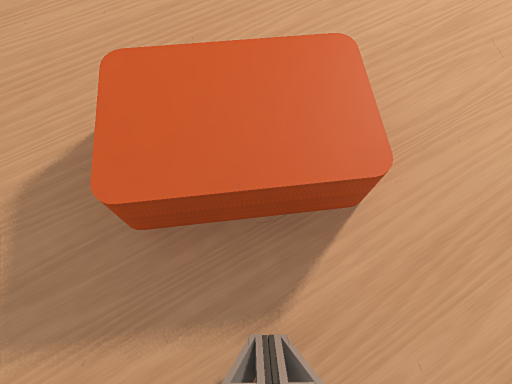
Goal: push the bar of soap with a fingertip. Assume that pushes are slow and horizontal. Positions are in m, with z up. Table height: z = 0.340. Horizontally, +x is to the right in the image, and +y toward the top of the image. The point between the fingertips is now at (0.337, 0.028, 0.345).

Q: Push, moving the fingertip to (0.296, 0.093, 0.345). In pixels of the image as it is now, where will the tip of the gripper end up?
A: (157, 164)

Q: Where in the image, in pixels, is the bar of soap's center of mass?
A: (239, 130)

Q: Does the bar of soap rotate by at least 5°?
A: Yes

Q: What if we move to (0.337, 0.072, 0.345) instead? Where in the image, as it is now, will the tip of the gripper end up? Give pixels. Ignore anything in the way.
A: (264, 218)

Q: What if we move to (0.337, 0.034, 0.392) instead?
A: (281, 340)
